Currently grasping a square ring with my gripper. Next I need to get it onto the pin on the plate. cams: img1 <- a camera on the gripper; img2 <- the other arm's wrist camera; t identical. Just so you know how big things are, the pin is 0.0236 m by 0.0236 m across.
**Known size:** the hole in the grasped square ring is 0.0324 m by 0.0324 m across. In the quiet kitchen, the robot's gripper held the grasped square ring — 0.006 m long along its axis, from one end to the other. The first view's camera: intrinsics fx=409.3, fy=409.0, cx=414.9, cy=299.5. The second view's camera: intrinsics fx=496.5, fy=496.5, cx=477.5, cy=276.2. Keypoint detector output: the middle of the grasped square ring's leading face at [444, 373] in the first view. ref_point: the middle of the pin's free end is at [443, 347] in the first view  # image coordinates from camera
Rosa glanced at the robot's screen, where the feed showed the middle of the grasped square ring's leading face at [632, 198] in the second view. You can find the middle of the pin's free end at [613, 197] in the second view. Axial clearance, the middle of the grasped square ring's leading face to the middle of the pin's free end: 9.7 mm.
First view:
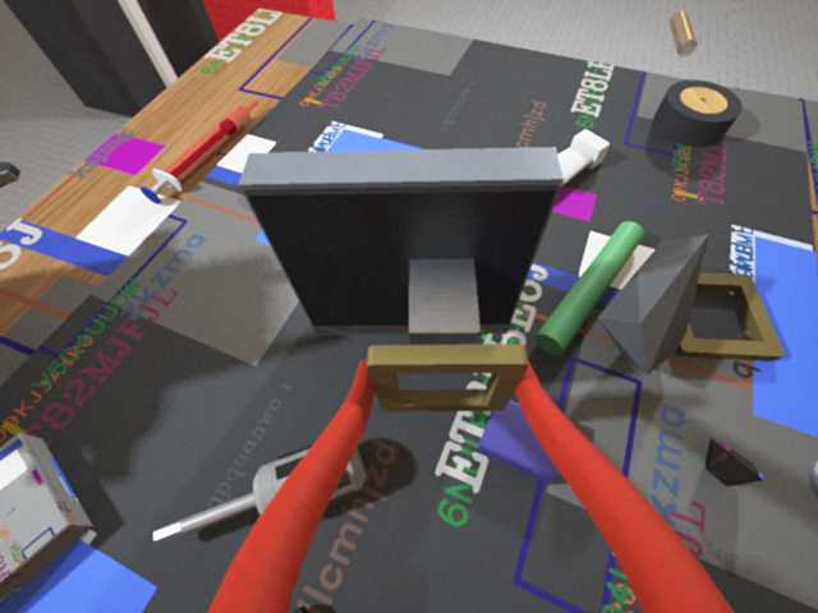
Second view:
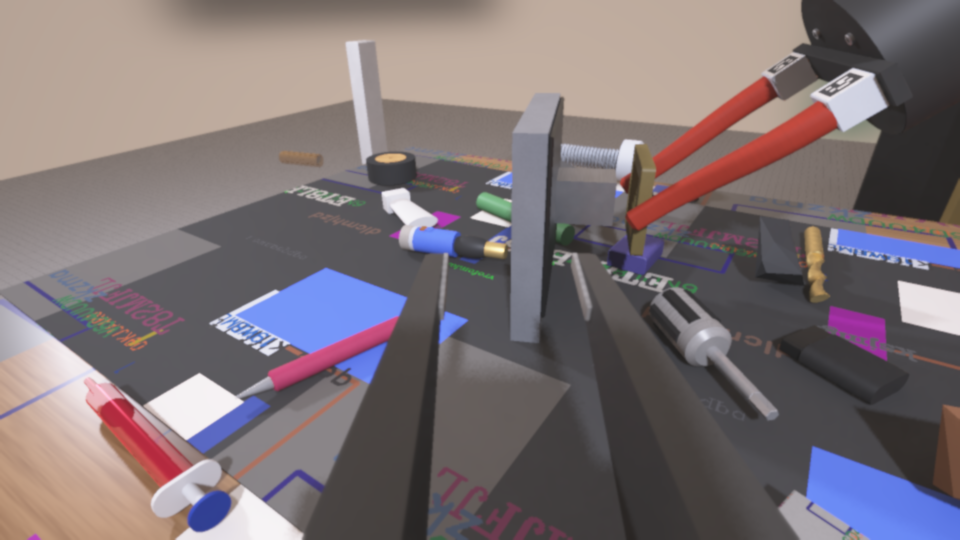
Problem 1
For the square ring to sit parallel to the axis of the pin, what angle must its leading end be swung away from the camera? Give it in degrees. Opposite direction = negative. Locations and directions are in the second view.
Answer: 0
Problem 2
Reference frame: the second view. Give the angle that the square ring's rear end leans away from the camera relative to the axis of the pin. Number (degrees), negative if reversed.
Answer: 0
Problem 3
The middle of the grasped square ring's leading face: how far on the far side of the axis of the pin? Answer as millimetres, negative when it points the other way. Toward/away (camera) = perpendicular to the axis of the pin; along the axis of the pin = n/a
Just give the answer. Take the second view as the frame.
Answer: 0
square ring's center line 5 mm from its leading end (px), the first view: [444, 387]
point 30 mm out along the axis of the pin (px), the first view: [446, 434]
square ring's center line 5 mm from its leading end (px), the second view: [642, 198]
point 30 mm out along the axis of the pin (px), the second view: [672, 199]
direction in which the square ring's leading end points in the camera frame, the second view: [-0.98, -0.07, 0.18]
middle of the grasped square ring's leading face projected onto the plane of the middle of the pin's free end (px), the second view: [613, 197]
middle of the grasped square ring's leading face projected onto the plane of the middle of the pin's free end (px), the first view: [443, 347]
